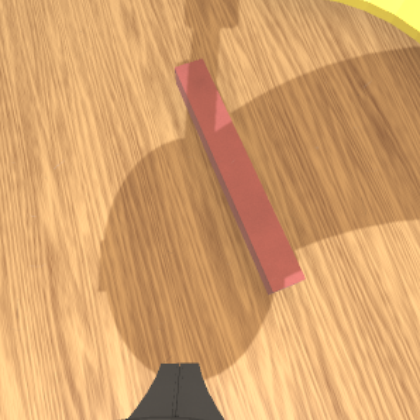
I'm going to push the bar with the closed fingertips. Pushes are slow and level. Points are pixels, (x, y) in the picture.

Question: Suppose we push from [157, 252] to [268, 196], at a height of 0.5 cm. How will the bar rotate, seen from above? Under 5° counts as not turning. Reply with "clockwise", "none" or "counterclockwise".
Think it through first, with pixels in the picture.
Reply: In the picture, it goes mostly right.
The center of mass is at [233, 170].
The push's line passes below the center of mass.
Pushing right, below the center of mass, turns it counterclockwise.
Answer: counterclockwise
